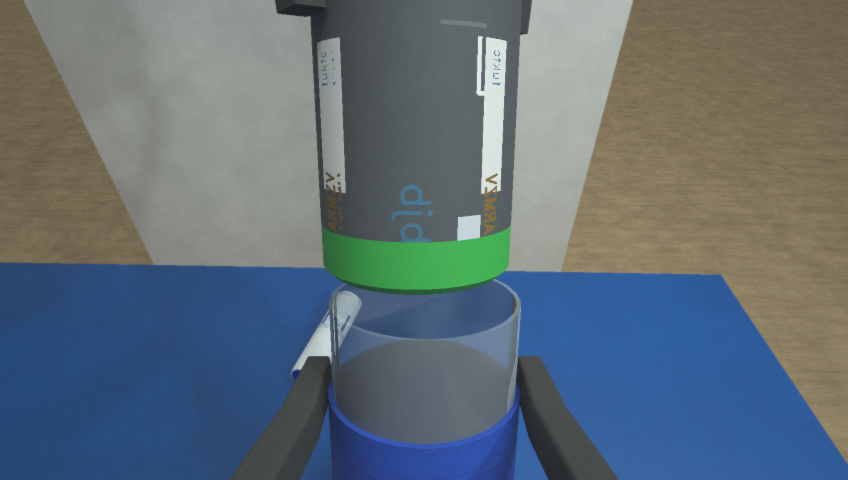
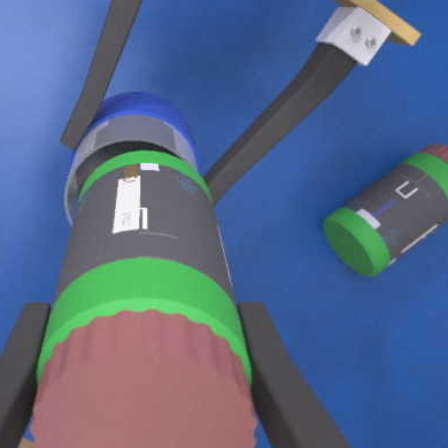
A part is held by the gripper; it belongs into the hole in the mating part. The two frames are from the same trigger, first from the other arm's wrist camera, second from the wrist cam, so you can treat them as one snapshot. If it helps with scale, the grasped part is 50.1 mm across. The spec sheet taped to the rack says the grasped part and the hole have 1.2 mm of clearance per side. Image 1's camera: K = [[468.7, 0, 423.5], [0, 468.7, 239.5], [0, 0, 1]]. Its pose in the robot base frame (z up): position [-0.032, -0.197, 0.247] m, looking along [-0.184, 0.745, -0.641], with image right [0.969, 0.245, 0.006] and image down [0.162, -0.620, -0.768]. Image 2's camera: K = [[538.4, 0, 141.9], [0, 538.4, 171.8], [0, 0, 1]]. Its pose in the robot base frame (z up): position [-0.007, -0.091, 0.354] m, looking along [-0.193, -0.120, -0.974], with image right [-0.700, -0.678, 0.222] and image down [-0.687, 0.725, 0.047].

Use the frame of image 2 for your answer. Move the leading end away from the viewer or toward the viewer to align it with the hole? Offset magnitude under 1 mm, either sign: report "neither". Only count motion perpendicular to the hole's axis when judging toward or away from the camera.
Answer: Away

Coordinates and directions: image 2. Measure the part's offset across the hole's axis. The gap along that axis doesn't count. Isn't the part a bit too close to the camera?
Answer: Yes

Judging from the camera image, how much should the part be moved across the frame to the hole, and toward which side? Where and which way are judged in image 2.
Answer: 4.5 mm toward the left

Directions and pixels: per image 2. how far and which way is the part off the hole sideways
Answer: 4.5 mm right

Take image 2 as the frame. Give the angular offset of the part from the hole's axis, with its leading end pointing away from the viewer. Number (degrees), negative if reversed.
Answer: -1

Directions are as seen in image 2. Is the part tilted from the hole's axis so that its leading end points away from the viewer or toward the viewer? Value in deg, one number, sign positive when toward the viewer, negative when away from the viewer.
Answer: 1

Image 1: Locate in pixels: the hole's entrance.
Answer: (424, 296)

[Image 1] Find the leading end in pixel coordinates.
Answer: (416, 265)

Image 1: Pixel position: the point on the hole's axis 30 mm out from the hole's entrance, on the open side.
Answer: (426, 194)

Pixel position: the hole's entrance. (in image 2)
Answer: (133, 202)

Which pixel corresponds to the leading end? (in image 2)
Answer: (145, 210)

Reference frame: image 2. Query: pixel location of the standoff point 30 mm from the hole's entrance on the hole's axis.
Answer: (132, 242)

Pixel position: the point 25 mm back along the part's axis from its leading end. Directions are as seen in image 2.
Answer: (144, 246)

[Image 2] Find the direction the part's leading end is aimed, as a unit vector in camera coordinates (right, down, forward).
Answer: [0.01, -0.42, 0.91]

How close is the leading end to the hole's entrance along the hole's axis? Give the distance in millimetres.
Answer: 11.2 mm

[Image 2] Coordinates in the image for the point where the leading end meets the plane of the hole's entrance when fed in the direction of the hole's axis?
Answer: (145, 196)

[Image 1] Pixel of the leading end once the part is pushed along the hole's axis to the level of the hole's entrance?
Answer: (416, 302)

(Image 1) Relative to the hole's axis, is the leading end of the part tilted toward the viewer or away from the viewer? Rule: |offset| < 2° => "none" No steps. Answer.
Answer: none
